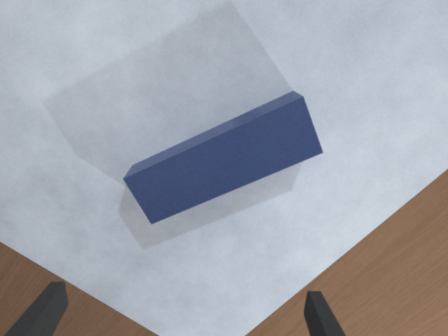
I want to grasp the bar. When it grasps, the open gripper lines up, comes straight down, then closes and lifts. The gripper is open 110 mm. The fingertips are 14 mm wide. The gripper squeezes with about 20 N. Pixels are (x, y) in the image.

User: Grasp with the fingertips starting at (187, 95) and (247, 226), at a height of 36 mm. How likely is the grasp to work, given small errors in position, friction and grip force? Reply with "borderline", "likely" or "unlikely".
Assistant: unlikely
